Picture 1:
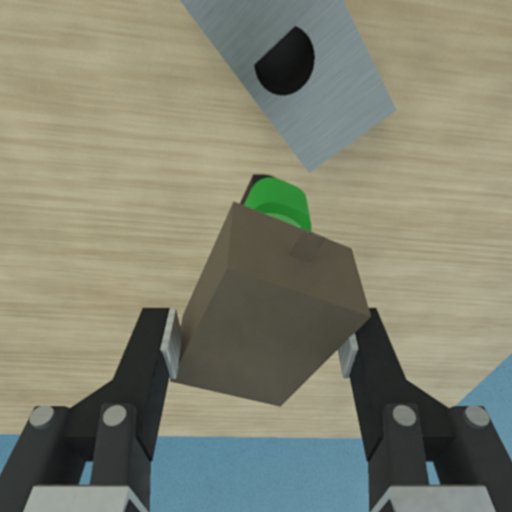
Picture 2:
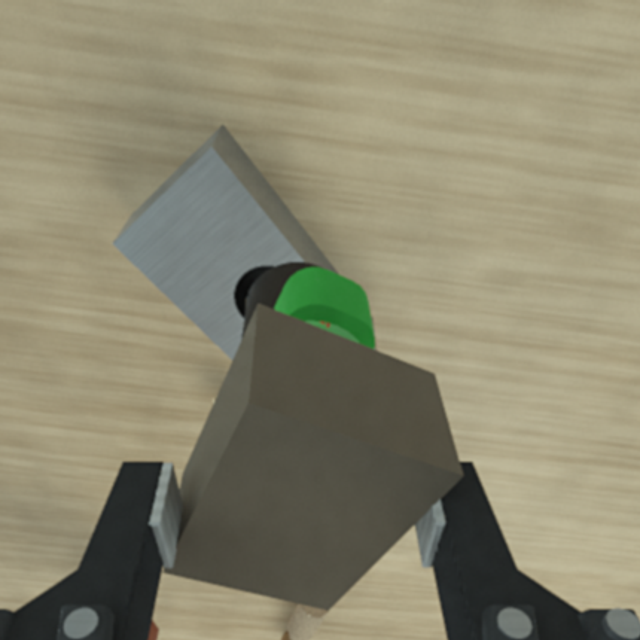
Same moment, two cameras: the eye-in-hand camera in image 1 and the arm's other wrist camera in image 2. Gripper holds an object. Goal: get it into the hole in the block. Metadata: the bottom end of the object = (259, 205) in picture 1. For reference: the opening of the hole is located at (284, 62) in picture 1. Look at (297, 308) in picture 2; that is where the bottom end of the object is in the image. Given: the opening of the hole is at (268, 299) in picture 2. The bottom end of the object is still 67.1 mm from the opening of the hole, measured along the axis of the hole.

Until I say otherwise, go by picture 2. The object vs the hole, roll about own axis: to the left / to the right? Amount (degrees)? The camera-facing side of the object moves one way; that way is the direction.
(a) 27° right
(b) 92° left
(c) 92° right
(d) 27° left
d

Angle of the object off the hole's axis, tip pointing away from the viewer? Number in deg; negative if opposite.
-1

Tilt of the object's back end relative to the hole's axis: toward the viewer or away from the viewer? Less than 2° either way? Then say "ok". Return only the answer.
ok

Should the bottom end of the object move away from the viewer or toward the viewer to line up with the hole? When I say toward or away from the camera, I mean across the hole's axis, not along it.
away

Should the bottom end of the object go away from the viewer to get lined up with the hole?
yes

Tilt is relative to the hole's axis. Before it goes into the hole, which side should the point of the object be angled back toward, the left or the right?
It should be angled back toward the right.

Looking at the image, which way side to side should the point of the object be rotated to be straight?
Right

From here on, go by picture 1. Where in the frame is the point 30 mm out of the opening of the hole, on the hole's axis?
(290, 82)

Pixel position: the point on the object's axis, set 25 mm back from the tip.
(259, 241)

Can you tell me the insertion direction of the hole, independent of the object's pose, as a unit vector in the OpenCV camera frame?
[-0.04, -0.74, 0.67]

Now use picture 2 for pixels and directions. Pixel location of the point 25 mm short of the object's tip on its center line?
(297, 362)

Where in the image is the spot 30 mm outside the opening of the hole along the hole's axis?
(262, 339)

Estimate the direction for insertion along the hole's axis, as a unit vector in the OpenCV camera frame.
[0.04, -0.71, 0.71]

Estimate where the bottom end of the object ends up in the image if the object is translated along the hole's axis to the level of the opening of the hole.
(304, 214)

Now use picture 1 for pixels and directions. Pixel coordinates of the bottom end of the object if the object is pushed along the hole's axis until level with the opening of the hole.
(254, 136)

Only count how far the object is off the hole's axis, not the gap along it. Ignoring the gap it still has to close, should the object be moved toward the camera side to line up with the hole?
Yes

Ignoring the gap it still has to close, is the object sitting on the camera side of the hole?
No
